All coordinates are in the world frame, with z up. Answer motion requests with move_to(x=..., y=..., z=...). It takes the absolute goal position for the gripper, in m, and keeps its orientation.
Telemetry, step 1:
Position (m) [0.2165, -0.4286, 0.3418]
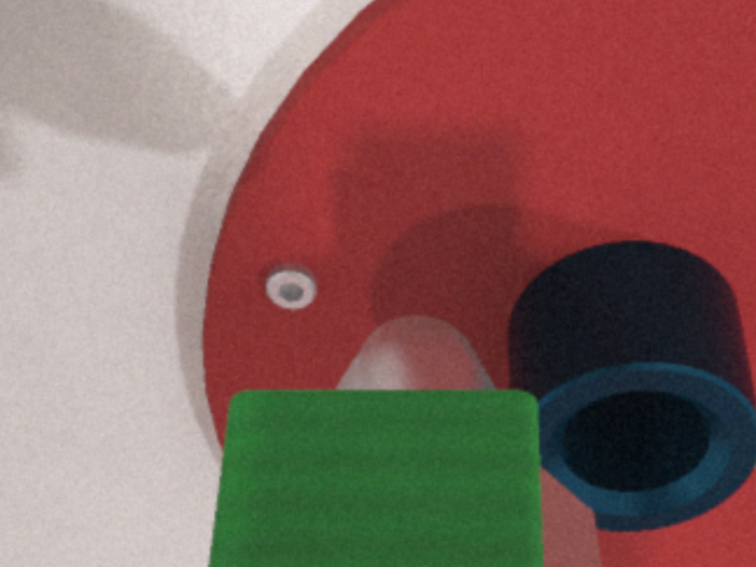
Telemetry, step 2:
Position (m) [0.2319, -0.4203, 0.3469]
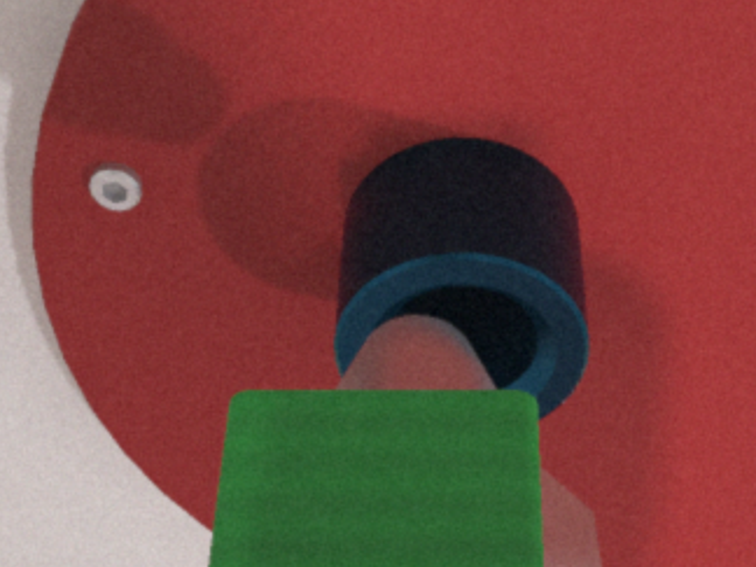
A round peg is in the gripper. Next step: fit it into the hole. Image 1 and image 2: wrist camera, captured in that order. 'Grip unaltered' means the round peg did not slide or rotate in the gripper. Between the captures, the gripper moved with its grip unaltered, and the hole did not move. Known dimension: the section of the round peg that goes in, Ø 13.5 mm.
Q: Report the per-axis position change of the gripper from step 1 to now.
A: [0.0154, 0.0083, 0.0051]
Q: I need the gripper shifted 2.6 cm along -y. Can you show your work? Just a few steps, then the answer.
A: Now at [0.2319, -0.4203, 0.3469]
Move by [0.0000, -0.0260, 0.0000]
x: 0.2319 + 0.0000 = 0.2319
y: -0.4203 - 0.0260 = -0.4463
z: 0.3469 + 0.0000 = 0.3469
Answer: move_to(x=0.2319, y=-0.4463, z=0.3469)
